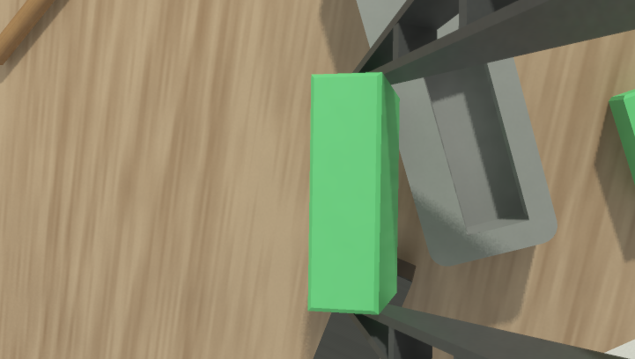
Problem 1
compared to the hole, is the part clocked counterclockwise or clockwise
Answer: clockwise

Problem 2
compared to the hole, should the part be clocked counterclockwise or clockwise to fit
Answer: counterclockwise

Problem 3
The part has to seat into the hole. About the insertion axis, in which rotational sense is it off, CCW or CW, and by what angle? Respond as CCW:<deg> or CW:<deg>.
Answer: CW:16

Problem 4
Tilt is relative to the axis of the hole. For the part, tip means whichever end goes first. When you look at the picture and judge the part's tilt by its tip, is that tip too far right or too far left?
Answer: The tip is too far right.

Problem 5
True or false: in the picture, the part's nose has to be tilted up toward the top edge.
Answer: True

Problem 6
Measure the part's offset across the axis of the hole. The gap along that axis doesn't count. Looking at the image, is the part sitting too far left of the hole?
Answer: Yes

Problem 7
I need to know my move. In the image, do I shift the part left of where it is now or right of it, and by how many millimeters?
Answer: Right of it, 25.6 mm

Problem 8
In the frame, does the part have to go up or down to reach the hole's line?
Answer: It has to go up in the frame.

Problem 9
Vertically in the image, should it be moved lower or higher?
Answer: Higher

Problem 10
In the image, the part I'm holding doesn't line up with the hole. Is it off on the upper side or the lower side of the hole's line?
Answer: lower
